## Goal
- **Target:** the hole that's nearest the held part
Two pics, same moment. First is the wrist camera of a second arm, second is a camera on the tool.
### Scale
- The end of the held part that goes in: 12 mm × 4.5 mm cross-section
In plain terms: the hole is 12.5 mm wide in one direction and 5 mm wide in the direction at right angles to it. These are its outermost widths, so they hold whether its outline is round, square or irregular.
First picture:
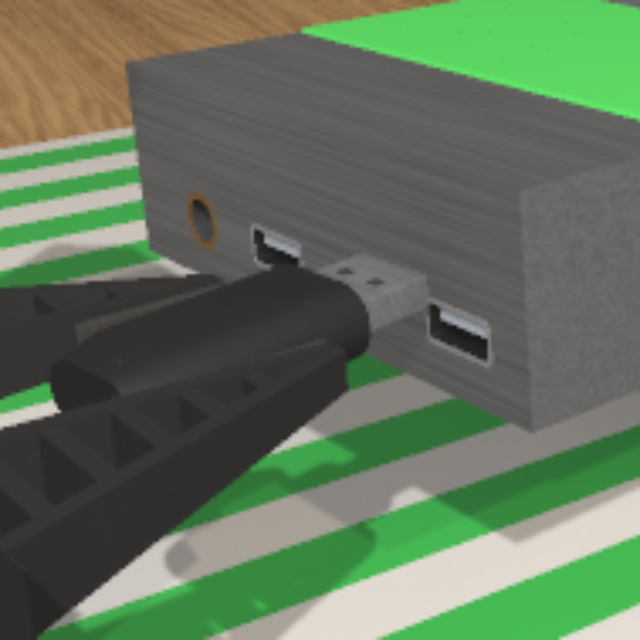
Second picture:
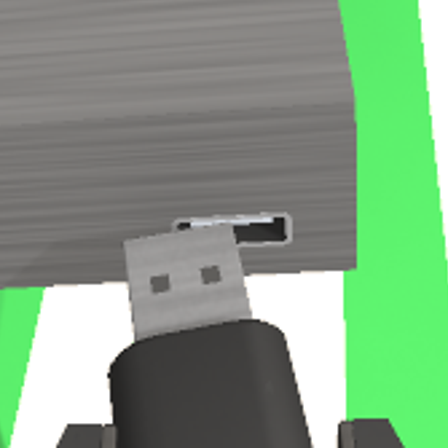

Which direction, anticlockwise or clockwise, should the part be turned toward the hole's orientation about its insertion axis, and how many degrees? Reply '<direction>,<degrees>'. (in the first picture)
anticlockwise,4

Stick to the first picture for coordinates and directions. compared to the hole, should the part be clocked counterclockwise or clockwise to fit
counterclockwise

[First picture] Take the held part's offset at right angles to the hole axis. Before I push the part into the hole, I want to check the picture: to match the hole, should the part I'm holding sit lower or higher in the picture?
lower

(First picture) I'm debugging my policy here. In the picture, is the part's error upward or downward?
Upward

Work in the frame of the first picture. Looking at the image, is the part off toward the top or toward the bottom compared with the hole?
It's off toward the top of the image.

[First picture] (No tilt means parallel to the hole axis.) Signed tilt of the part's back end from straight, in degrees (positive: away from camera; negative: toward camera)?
-9°

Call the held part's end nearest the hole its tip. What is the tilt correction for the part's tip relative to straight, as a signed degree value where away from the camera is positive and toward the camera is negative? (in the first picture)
-9°

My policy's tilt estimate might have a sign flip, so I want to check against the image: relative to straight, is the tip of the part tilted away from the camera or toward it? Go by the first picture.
The tip is tilted away from the camera.

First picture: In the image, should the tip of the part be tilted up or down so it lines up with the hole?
down

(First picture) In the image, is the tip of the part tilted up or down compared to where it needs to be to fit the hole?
up

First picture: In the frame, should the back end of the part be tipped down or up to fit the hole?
up

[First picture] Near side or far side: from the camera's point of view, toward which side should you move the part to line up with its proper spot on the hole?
Near side

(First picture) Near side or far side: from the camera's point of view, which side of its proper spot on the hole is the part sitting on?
Far side
